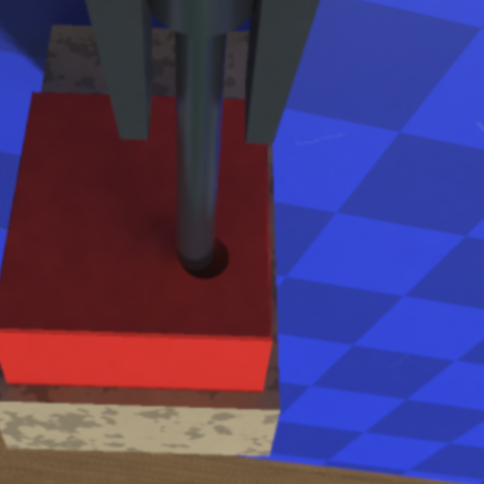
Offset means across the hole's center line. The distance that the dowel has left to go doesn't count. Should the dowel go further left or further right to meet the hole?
right

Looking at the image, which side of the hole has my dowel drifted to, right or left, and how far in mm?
Left, 1.4 mm
